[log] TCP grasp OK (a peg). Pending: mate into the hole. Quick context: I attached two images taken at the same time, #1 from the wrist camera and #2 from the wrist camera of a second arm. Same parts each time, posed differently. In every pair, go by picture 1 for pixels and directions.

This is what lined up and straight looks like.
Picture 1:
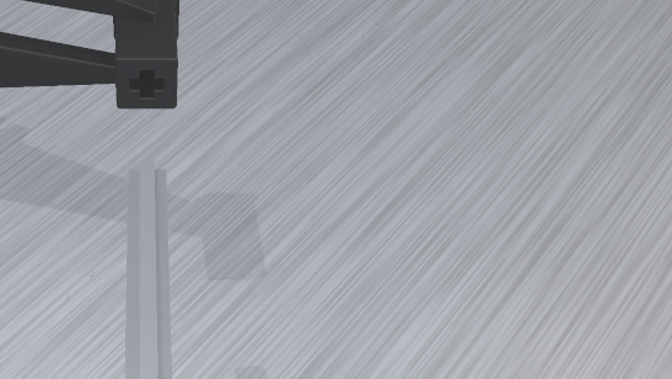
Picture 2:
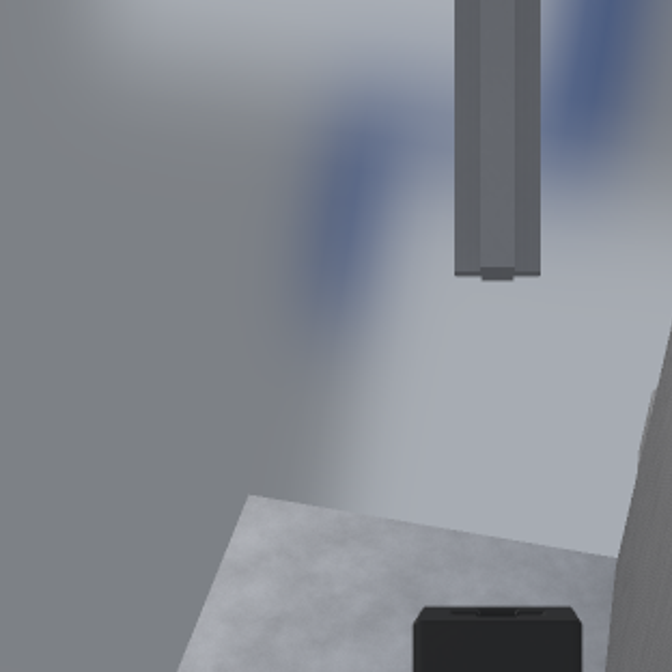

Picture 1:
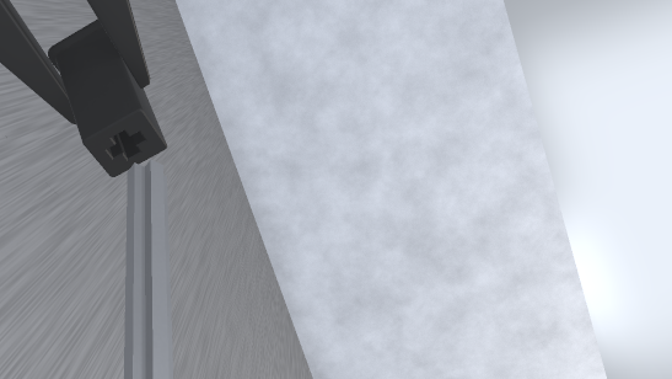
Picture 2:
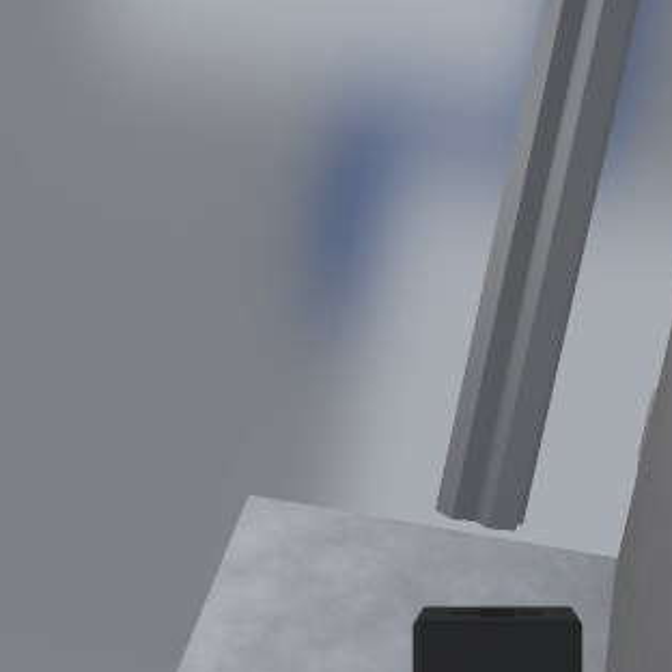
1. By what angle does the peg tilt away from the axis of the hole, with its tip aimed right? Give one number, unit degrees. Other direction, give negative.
+14

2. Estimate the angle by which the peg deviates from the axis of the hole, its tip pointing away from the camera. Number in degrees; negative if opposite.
+7

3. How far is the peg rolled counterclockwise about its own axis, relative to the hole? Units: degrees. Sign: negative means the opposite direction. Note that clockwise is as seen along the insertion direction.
+34
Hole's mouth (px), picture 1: [126, 145]
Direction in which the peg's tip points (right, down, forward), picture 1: [-0.02, -0.75, 0.66]

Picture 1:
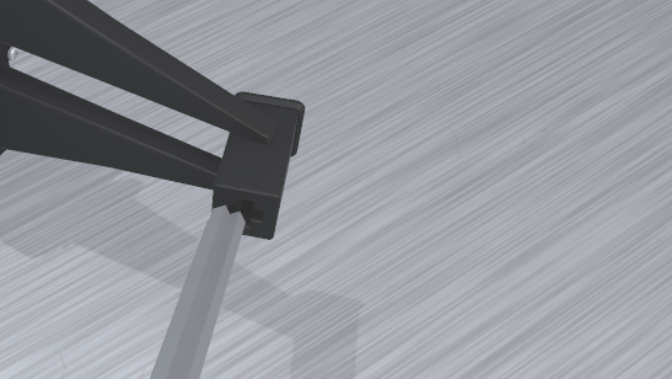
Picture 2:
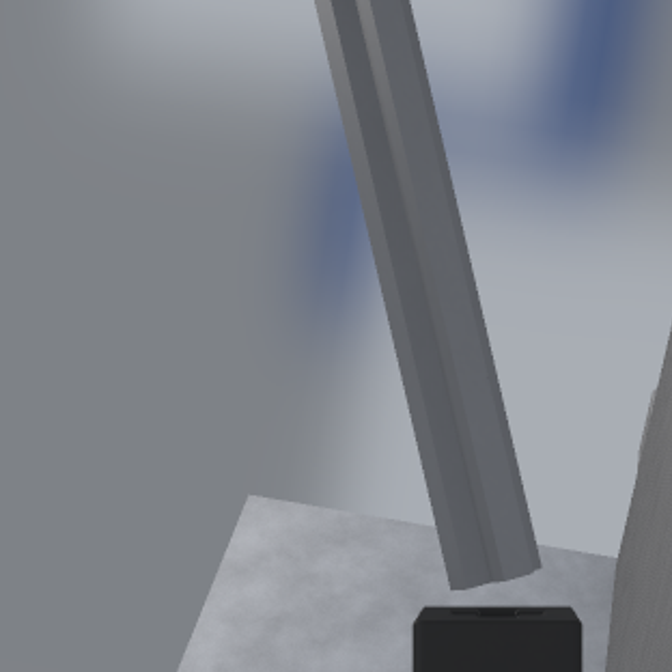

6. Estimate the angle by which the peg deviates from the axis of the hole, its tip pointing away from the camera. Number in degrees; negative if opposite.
+13

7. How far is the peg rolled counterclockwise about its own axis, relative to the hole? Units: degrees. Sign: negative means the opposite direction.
+31
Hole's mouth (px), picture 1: [243, 213]
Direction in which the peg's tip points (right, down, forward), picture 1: [0.24, -0.58, 0.78]
